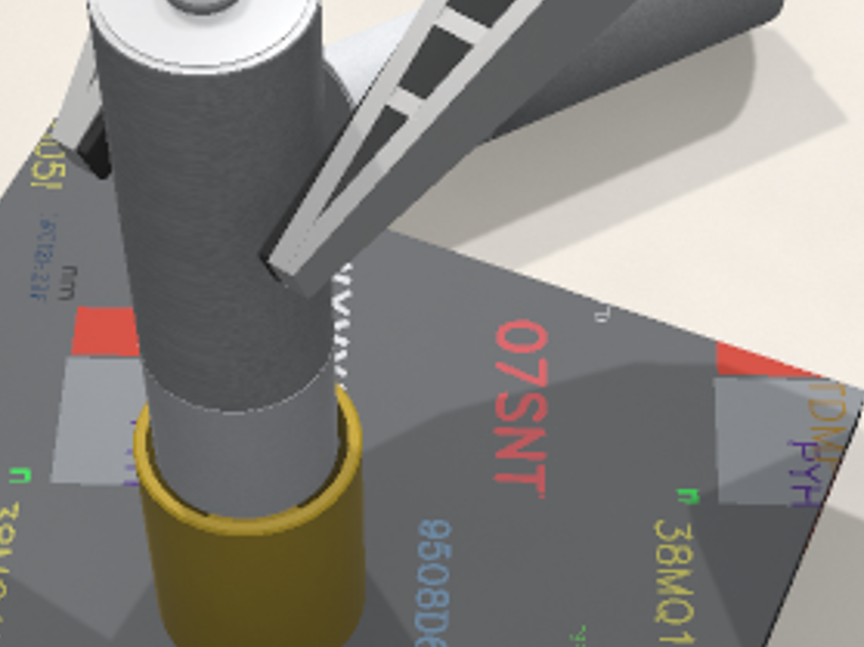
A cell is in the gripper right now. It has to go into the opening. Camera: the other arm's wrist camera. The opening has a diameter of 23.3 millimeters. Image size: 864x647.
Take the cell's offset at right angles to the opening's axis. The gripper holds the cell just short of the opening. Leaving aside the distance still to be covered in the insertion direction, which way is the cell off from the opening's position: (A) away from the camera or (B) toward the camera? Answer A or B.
B
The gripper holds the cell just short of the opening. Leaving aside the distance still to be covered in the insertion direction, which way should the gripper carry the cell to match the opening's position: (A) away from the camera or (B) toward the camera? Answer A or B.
A
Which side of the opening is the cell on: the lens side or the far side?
the lens side
